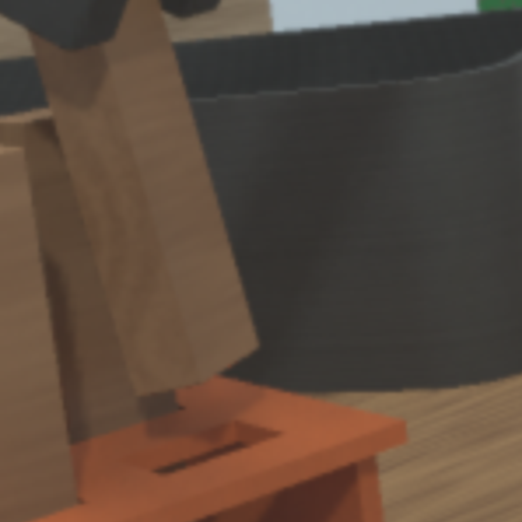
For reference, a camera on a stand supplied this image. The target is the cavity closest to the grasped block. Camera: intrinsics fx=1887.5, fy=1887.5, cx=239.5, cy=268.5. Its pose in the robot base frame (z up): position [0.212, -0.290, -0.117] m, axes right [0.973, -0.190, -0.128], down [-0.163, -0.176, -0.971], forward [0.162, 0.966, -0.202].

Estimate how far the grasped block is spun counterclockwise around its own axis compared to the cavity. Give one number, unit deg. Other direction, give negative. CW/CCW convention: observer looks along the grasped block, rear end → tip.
29.2

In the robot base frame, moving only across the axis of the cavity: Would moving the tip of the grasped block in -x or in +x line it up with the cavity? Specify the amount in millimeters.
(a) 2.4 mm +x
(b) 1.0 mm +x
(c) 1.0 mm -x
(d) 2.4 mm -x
c

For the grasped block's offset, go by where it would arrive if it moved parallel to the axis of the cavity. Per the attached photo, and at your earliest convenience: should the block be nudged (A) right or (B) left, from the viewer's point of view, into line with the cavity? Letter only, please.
B

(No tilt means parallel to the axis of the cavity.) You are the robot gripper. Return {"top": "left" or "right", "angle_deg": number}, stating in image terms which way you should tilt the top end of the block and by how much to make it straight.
{"top": "right", "angle_deg": 8.3}

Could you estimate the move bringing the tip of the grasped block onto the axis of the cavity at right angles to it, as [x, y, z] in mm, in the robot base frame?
[-1.0, -0.2, 0.0]

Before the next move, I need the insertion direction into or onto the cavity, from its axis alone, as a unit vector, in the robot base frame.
[0.00, 0.00, -1.00]

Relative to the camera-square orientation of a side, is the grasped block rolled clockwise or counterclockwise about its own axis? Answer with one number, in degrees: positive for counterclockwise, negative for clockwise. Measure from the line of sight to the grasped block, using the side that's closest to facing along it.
-29.5

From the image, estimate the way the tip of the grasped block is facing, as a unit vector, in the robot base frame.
[0.13, -0.11, -0.99]
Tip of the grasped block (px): (199, 372)
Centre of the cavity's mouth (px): (201, 446)
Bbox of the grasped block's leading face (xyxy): [136, 347, 259, 397]
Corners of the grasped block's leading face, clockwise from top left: (136, 397), (196, 360), (259, 347), (202, 384)
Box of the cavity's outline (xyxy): [114, 419, 286, 475]
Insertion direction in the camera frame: [0.13, 0.97, 0.20]
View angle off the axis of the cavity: 73.2°
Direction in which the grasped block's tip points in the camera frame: [0.28, 0.95, 0.11]
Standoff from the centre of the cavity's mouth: 8.6 mm
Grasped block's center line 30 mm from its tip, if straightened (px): (162, 109)
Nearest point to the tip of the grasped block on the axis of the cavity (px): (190, 374)
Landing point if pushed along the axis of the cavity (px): (209, 444)
